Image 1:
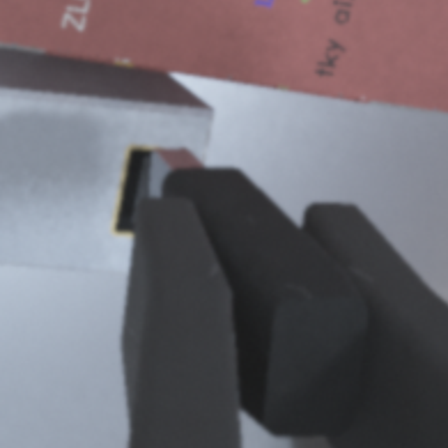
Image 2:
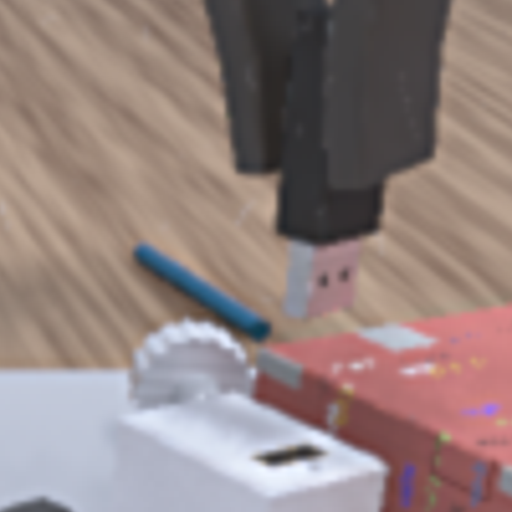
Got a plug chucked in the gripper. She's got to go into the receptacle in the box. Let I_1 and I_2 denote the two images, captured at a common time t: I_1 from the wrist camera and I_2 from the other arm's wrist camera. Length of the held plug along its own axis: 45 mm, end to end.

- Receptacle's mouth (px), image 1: [138, 191]
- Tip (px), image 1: [166, 193]
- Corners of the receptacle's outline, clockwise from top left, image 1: [129, 147], [163, 150], [146, 235], [113, 232]
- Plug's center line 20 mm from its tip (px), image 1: [222, 259]
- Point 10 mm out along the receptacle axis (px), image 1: [163, 218]
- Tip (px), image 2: [318, 310]
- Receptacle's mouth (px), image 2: [290, 455]
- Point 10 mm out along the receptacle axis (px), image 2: [298, 395]
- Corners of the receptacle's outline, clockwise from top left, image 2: [250, 457], [307, 444], [329, 454], [271, 468]
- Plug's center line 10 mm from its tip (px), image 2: [325, 246]
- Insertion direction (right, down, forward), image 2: [-0.07, 0.89, 0.44]
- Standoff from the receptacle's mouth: 21.1 mm
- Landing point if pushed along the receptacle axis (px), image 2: [300, 437]
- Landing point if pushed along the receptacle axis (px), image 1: [112, 139]
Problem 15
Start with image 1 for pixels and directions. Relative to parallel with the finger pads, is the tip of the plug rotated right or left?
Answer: Left
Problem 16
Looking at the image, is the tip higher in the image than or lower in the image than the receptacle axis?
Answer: Higher
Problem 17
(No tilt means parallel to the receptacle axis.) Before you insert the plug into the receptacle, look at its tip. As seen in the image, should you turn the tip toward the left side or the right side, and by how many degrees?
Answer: The left side, 2 degrees
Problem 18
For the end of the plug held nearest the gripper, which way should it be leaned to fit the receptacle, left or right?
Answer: right
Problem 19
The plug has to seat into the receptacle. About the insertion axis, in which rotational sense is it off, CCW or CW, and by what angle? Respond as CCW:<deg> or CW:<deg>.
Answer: CCW:7
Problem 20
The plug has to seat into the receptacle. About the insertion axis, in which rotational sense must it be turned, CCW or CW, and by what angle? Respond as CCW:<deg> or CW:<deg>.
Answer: CW:7
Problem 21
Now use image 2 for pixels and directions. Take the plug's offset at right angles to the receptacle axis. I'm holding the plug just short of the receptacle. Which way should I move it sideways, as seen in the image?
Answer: Left.
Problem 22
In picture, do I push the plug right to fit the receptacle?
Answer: No
